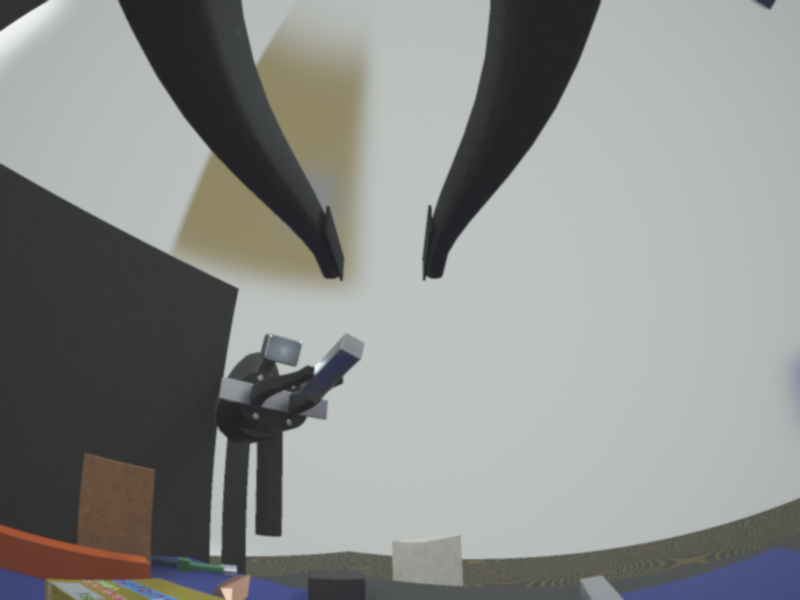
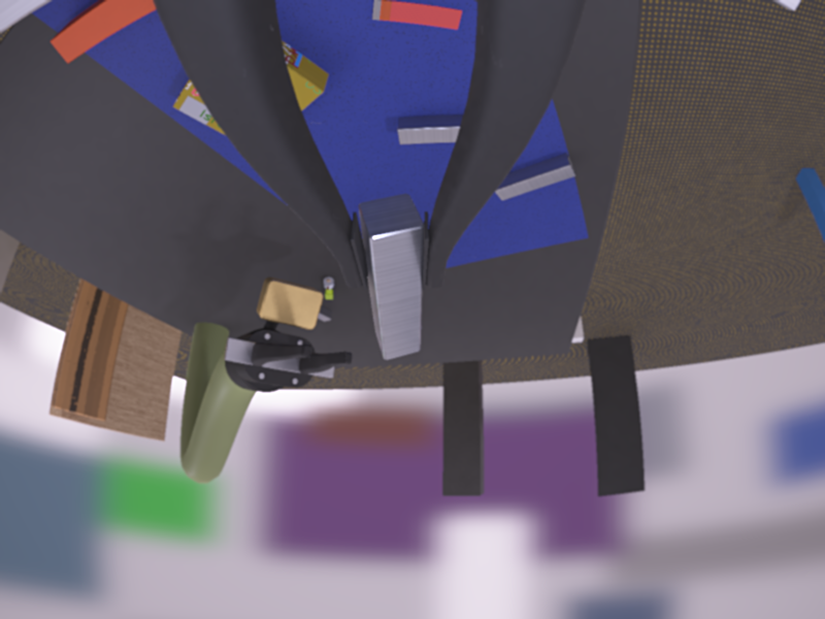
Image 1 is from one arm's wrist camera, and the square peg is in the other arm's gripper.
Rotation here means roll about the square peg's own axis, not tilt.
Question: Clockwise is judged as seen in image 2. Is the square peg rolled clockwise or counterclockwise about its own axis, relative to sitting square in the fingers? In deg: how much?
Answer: Counterclockwise, 17 degrees

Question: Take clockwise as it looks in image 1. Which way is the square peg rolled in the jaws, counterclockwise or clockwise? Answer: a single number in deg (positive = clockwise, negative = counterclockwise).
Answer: 17

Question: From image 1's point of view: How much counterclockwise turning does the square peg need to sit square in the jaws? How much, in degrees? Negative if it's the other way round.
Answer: 17

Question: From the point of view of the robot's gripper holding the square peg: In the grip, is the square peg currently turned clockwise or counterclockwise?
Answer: Counterclockwise
